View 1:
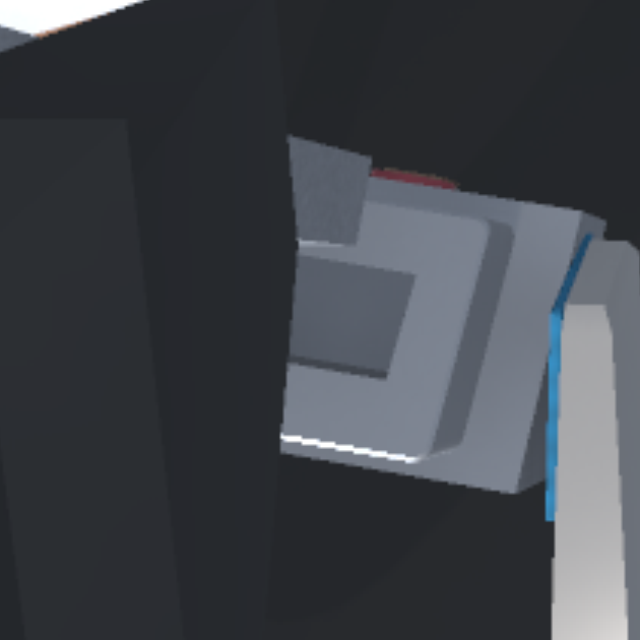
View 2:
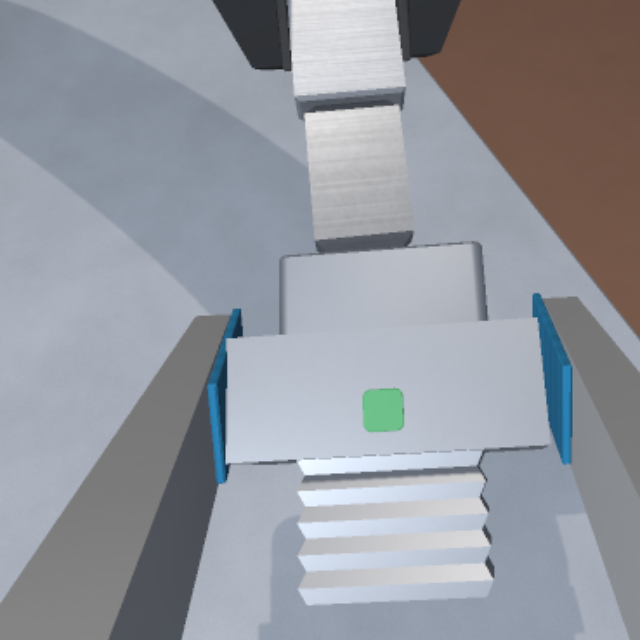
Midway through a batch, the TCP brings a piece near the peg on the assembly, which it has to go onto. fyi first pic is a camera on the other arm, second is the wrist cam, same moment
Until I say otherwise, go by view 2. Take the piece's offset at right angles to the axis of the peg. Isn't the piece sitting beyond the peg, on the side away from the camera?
No
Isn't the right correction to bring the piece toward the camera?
No
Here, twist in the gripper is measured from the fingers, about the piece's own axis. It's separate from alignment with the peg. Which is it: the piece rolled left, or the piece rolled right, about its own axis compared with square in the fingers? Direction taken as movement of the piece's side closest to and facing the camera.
Left
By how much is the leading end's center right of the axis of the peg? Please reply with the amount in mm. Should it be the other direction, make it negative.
2
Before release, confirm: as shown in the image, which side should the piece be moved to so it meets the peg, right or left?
Left
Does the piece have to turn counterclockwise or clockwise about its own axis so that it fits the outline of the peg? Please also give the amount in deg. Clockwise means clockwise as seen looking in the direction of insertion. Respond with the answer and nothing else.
Clockwise, 8 degrees
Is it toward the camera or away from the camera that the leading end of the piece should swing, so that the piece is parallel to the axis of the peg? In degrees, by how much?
Toward, 1 degree
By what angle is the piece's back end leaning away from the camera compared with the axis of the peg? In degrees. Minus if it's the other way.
-1
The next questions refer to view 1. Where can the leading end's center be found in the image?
(316, 311)
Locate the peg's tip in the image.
(293, 202)
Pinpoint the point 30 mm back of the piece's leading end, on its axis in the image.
(428, 314)
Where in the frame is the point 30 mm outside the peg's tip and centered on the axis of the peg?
(426, 225)
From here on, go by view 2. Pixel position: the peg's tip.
(365, 252)
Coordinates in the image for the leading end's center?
(386, 263)
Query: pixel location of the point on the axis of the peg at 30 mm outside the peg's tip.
(390, 503)
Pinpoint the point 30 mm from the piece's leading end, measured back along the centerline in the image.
(399, 536)
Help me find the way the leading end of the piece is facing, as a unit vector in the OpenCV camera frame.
[-0.05, -0.93, 0.36]
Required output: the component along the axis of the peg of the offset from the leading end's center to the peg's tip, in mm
3 mm
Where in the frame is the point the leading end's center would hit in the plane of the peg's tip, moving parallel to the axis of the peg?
(383, 237)
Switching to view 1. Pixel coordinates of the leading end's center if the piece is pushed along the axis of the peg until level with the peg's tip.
(298, 311)
